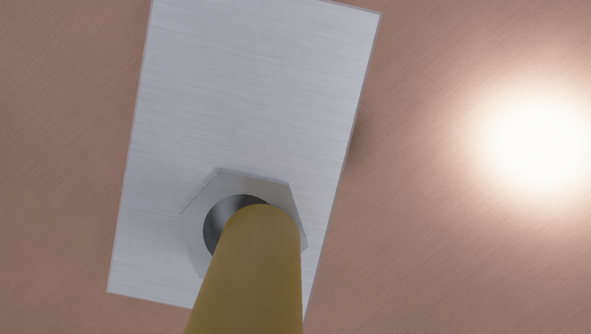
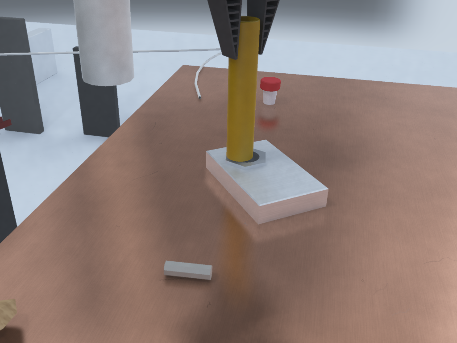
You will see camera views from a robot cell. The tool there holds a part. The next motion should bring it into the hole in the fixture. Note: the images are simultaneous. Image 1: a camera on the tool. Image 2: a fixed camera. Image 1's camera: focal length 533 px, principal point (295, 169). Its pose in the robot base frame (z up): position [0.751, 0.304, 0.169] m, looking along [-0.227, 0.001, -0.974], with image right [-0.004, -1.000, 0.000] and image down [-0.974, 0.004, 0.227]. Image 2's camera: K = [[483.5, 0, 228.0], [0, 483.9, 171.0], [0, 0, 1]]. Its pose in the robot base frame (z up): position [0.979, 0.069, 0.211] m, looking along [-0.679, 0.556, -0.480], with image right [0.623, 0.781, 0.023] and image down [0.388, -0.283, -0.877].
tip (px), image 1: (260, 241)
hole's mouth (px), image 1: (242, 232)
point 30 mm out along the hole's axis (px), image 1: (230, 275)
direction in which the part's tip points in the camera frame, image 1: [0.00, -0.23, 0.97]
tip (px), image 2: (239, 155)
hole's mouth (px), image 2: (245, 156)
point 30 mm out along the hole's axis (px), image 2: (247, 124)
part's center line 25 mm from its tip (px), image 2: (240, 129)
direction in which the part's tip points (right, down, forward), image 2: [-0.02, 0.88, 0.48]
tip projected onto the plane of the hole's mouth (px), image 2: (239, 156)
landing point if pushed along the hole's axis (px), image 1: (261, 240)
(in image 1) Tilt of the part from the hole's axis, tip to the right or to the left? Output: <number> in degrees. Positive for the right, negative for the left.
0
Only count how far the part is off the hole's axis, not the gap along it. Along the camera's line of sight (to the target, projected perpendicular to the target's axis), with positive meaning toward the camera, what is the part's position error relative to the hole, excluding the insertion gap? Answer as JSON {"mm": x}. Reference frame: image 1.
{"mm": -1.0}
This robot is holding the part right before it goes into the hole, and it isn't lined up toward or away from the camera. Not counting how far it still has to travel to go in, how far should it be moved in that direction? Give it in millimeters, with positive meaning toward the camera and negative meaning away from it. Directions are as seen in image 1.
+1.0 mm
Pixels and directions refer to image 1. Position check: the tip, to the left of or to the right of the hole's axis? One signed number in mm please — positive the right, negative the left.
5.7
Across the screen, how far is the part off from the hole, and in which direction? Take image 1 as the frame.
5.7 mm to the right
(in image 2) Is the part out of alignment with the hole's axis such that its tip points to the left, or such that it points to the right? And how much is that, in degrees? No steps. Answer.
0 degrees
